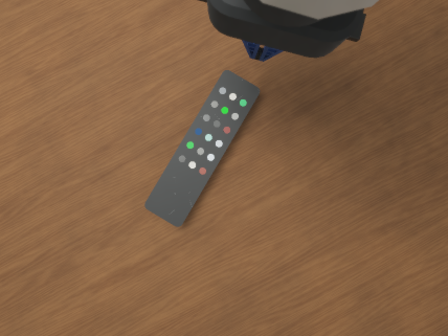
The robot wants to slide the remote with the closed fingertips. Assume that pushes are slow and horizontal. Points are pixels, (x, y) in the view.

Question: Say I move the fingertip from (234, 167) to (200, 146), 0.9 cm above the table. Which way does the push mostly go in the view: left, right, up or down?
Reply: left

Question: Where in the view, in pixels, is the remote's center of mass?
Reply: (203, 148)

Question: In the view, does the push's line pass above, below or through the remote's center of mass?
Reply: Through it

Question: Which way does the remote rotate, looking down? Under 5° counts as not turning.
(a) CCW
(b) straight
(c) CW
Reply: b
